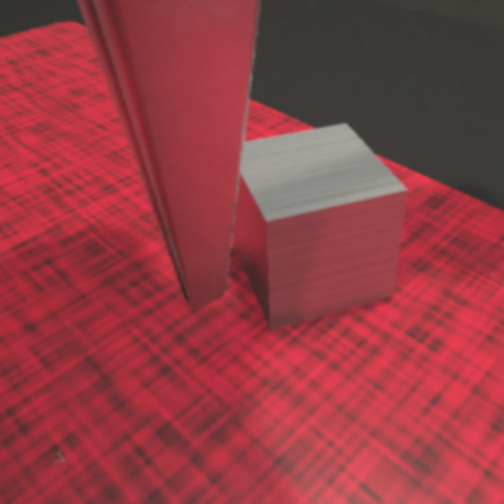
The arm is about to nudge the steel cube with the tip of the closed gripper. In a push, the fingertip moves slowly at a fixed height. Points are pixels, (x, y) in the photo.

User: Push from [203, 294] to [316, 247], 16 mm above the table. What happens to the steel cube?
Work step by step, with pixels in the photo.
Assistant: In the photo, it goes mostly right.
The center of mass is at [310, 221]. Projected to the push's height, it's at [310, 234].
The push's line passes below the center of mass.
Pushing right, below the center of mass, turns it counterclockwise.
Answer: It slides, and turns counterclockwise by about 20° (seen from above).
